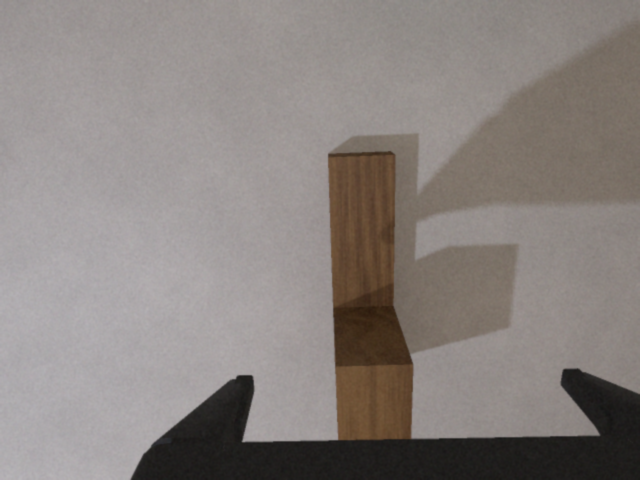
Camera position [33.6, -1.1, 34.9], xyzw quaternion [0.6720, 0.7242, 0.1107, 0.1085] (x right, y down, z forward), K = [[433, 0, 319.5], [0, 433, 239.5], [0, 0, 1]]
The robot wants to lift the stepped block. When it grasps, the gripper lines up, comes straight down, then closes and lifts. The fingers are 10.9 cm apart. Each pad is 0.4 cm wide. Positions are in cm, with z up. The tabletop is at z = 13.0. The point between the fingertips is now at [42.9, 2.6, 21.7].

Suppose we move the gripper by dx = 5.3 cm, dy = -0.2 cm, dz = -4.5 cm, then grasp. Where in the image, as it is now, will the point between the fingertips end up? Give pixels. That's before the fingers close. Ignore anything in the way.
[371, 413]

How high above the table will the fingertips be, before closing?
4.2 cm

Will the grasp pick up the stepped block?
Yes

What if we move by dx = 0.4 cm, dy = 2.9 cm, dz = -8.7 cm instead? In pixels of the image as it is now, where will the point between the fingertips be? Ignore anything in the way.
[428, 293]

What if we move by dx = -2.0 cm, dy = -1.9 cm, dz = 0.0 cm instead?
[357, 326]

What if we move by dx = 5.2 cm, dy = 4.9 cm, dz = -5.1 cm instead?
[470, 413]

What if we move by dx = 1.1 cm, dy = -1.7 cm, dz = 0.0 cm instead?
[356, 401]

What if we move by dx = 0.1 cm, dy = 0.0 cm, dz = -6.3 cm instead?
[382, 303]

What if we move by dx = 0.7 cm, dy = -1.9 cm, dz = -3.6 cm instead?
[347, 340]

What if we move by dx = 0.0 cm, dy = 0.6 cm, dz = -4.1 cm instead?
[402, 323]

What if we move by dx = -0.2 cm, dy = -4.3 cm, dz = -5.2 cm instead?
[294, 301]
